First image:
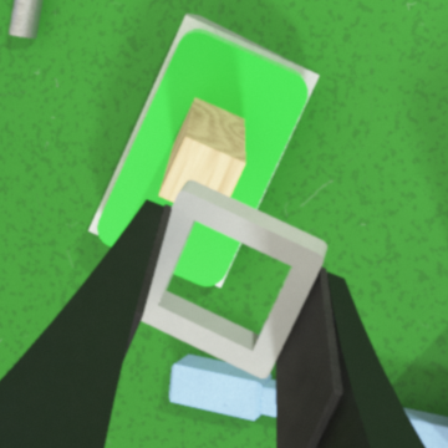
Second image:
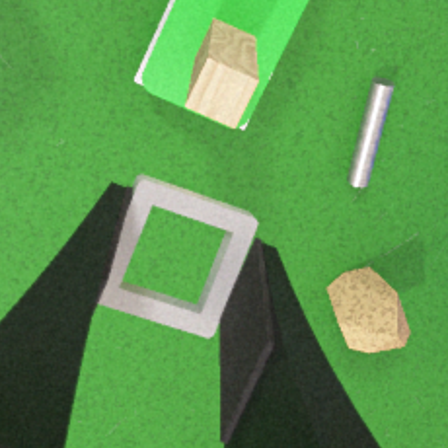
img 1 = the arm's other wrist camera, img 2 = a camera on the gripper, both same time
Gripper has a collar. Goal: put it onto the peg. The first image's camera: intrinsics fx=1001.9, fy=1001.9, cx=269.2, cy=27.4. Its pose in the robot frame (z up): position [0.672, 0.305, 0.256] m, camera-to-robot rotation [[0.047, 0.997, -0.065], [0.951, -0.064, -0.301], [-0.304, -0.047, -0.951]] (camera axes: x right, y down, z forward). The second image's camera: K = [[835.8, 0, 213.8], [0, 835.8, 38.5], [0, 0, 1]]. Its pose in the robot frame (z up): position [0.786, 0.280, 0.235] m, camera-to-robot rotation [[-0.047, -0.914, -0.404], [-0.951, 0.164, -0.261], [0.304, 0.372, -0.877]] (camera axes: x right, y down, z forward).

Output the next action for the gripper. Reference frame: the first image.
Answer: Tilt the collar's rear end 13° right and 9° up in the image, pivoting on its leading end. Shift the collar 0.66 cm left and 0.55 cm down in the image. Then slide it straight on.

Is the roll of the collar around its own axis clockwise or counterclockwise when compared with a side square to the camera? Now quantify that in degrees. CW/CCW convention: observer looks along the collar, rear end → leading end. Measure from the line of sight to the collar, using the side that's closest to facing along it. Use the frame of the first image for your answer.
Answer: counterclockwise, 1°
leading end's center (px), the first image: (230, 271)
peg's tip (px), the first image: (202, 179)
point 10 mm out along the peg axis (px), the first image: (200, 192)
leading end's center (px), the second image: (173, 251)
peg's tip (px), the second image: (221, 93)
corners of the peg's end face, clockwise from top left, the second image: (207, 57), (258, 80), (235, 128), (184, 106)
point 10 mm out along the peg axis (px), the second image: (220, 106)
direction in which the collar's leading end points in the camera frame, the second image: [-0.20, -0.09, 0.98]
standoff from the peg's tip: 7.06 cm
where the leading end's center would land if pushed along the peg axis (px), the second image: (195, 114)
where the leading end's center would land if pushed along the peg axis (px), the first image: (233, 153)
